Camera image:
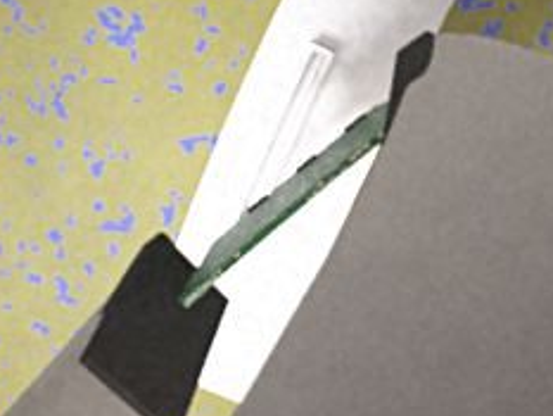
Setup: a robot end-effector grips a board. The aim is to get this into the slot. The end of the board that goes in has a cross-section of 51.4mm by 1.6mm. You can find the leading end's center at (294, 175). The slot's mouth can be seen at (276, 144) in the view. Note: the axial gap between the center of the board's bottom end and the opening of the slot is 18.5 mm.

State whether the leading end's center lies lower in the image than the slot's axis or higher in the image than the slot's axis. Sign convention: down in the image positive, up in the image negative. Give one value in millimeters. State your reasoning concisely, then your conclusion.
Leading end at (294, 175), slot at (276, 144)
Gap along the axis ≈ 18.5 mm
Pushed straight in, it lands at (300, 156)
Its miss has a component of 12.8 px down in the image
Scale that way ≈ 3.69 px/mm
Offset = 12.8 / 3.69 = 3.5 mm
So: 3.5

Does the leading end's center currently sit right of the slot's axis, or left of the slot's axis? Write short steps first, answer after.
Leading end at (294, 175), slot at (276, 144)
Gap along the axis ≈ 18.5 mm
Pushed straight in, it lands at (300, 156)
Its miss has a component of 23.7 px right
Scale that way ≈ 3.75 px/mm
Offset = 23.7 / 3.75 = 6.3 mm
So: right

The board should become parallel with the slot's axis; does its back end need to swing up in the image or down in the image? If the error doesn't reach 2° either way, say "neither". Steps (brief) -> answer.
Leading end at (294, 175)
50 mm back along its center line: (306, 188)
If it were straight, that would be at (271, 255)
The difference has a component of 62.6 px up in the image
At about 5.57 px/mm, that's 62.6 / 5.57 = 11.2 mm
Its back end leans asin(11.2 / 50) = 13° that way, so its leading end points down in the image
So: down

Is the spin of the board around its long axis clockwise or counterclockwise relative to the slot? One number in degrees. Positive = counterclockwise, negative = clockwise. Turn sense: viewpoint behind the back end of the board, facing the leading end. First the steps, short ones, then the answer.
Across its leading end, its midline runs from (215, 243) to (375, 109)
Matched to the slot, that would run from (253, 271) to (338, 80)
So it's rolled about 26° clockwise
So: -26

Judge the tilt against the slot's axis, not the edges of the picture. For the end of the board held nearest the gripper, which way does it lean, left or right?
right

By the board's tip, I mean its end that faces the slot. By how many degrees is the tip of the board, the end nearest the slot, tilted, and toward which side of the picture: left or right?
8° to the left
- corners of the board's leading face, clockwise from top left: (213, 240), (373, 107), (377, 112), (217, 245)
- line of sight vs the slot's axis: 15°
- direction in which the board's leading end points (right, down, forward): [-0.23, -0.09, 0.97]
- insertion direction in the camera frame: [-0.10, -0.31, 0.94]
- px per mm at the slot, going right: 3.7
